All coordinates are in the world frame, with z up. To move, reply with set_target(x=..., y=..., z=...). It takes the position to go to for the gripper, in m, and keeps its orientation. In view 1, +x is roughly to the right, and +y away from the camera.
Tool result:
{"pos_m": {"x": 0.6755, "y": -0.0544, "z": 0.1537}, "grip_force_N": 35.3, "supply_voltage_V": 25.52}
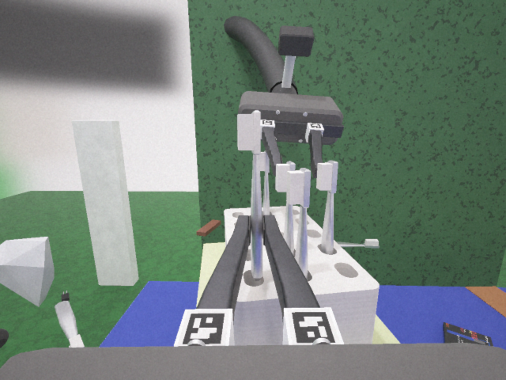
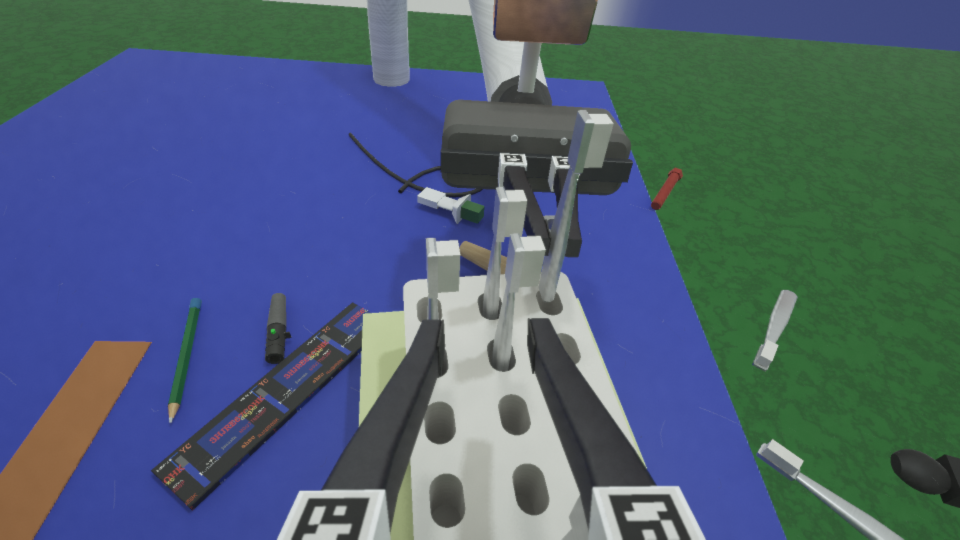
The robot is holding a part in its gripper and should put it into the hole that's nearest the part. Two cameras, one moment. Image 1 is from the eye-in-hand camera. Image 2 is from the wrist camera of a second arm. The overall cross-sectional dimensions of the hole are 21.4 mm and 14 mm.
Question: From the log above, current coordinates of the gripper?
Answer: {"x": 0.6755, "y": -0.0544, "z": 0.1537}

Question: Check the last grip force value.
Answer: 35.3 N

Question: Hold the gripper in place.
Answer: set_target(x=0.6755, y=-0.0544, z=0.1537)
